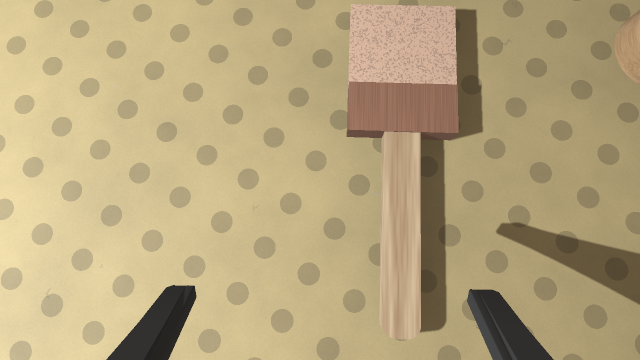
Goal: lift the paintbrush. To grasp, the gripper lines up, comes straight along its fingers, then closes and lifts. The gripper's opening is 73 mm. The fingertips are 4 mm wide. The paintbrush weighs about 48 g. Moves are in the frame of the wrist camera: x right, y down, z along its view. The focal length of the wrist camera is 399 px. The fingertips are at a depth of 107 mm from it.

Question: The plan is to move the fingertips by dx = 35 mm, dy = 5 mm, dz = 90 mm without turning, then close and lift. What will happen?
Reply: It's held firmly, and lifts cleanly.

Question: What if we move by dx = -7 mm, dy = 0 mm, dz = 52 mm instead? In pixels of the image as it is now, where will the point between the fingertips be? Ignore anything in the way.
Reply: (310, 255)

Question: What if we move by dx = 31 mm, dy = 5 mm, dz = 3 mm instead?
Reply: (443, 307)
